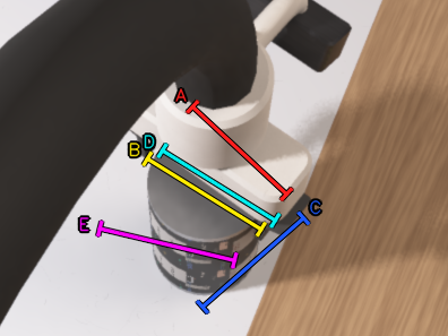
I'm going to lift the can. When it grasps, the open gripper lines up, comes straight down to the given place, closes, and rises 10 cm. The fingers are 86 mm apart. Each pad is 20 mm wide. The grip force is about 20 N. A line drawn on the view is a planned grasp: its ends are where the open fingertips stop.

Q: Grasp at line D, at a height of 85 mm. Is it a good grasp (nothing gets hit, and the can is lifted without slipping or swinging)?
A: Yes.
